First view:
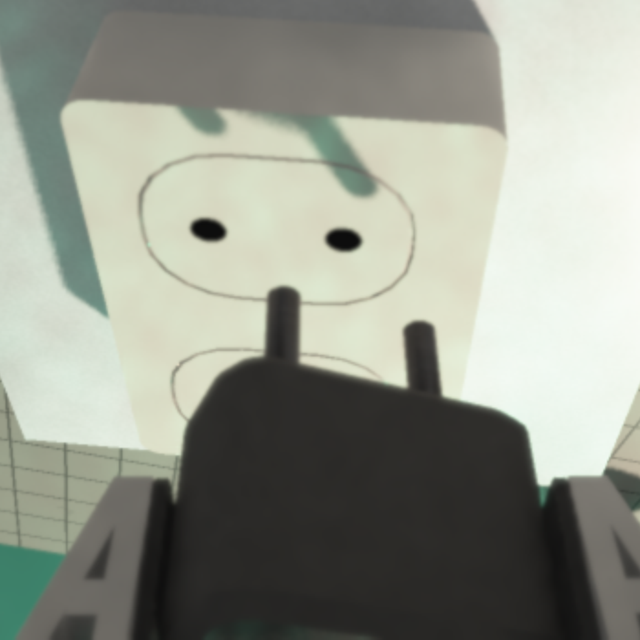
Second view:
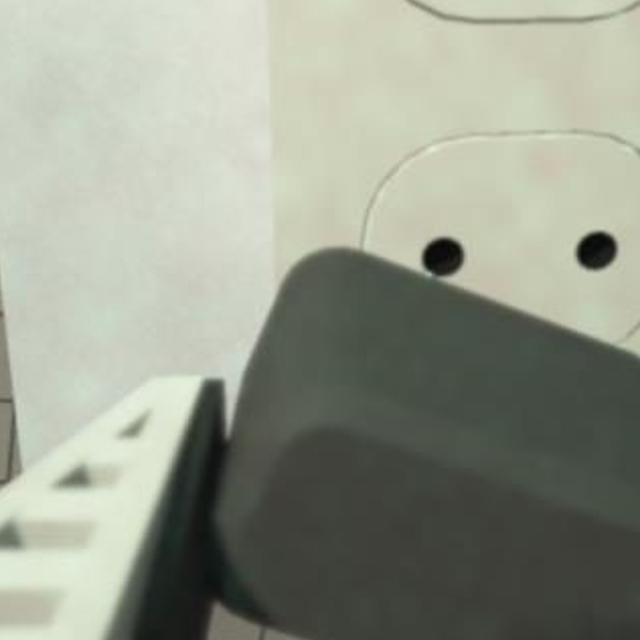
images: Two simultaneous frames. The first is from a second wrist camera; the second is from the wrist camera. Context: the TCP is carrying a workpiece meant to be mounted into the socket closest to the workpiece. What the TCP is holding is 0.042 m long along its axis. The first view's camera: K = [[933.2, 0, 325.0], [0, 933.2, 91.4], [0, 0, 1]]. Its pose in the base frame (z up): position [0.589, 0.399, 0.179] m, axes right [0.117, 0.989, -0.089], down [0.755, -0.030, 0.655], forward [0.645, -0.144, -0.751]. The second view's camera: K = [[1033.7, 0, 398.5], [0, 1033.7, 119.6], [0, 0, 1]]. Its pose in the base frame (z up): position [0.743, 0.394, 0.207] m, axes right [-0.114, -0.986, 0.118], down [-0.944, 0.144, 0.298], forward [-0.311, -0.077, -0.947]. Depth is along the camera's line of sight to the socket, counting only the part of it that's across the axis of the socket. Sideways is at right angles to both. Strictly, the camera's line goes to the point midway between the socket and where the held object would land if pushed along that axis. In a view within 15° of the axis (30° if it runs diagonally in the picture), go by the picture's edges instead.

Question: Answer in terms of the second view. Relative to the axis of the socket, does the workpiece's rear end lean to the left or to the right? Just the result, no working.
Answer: Left
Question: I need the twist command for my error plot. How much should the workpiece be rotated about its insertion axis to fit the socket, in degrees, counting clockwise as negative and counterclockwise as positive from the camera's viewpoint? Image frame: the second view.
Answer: 22°
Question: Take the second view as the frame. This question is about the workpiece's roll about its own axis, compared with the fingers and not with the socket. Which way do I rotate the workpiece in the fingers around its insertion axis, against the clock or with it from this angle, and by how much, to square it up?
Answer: Against the clock, 22°
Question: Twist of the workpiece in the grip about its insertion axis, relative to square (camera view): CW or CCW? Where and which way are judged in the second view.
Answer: CW
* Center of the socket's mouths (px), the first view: [275, 235]
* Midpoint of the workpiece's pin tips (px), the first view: [352, 310]
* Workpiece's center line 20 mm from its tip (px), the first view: [357, 458]
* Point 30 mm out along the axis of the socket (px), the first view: [242, 435]
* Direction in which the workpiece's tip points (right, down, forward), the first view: [-0.01, -0.65, 0.76]
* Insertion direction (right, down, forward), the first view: [0.09, -0.65, 0.75]
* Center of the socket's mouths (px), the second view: [520, 254]
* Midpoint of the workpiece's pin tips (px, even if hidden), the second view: [441, 308]
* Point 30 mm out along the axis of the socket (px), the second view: [594, 388]
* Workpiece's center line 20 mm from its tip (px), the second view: [455, 413]
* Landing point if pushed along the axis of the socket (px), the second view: [425, 261]
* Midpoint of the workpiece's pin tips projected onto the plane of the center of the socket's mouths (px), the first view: [358, 239]
